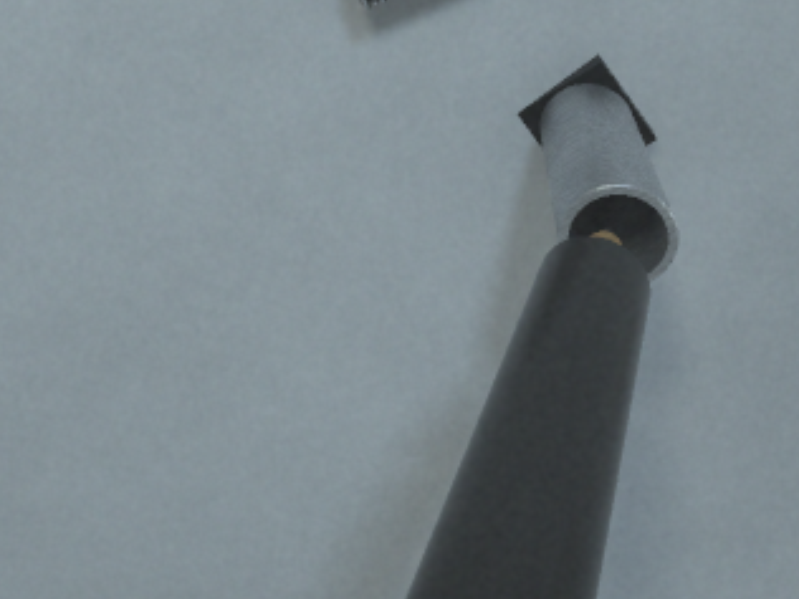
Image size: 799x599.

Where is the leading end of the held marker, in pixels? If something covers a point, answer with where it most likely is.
[608, 232]
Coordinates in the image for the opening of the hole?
[617, 238]
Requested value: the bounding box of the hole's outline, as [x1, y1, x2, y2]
[568, 194, 668, 282]
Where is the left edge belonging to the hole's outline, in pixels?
[569, 248]
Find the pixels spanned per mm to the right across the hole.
5.9
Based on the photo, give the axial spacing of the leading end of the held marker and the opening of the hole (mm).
10.6
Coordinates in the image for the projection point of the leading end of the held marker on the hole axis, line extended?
[626, 267]
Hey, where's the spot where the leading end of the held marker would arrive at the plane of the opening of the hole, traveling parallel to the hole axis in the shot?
[601, 205]
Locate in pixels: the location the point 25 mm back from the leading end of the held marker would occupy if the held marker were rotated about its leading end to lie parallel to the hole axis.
[629, 311]
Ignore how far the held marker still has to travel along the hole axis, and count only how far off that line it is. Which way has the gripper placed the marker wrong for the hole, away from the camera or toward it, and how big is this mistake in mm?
Toward the camera, 6.8 mm.
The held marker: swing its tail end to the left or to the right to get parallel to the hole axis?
Right
